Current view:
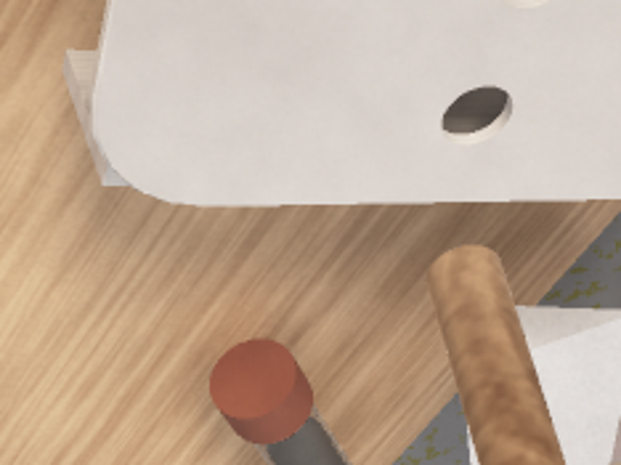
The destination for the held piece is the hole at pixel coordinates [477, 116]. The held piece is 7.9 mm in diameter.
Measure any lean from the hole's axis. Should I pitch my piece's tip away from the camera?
No.
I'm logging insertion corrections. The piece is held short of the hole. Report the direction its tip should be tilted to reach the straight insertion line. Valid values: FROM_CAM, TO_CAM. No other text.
TO_CAM
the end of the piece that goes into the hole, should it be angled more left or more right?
left
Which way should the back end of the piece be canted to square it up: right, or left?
It should be canted right.
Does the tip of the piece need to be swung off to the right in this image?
No.
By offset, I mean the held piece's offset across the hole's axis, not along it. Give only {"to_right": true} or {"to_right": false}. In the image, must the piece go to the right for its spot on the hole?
{"to_right": true}
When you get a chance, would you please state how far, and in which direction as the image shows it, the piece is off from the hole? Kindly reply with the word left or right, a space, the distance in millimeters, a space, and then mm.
left 8.4 mm
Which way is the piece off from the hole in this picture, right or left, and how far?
Left, 8.4 mm
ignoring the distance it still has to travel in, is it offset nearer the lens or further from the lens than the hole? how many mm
nearer the lens, 9.7 mm
